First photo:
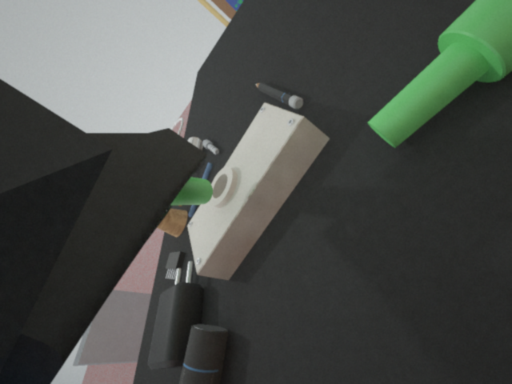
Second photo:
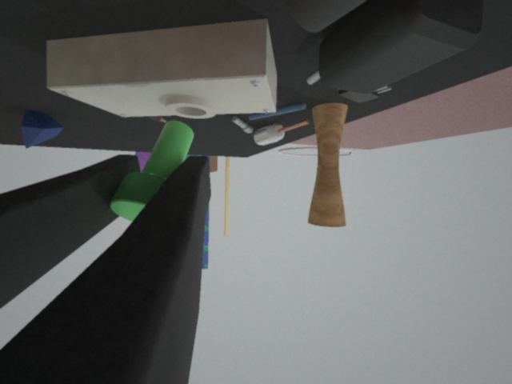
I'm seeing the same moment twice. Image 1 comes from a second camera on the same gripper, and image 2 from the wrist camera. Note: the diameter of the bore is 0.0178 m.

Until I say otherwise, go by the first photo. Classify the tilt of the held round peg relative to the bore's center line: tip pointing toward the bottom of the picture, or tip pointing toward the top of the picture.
Up
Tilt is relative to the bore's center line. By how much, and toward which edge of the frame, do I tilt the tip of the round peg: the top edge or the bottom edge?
11° toward the bottom edge
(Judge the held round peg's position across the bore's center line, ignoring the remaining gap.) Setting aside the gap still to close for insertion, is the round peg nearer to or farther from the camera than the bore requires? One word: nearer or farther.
nearer
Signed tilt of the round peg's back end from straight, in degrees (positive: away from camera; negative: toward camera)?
-33°
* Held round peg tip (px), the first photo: (202,191)
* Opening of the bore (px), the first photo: (219,185)
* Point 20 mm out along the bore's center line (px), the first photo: (192,173)
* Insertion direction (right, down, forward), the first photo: [0.75, 0.38, 0.54]
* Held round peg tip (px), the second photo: (179,131)
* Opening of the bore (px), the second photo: (191,111)
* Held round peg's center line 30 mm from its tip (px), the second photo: (158,179)
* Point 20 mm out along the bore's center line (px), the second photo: (190,145)
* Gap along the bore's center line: 15 mm
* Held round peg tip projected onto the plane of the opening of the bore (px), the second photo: (179,101)
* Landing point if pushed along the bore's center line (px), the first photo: (224,200)
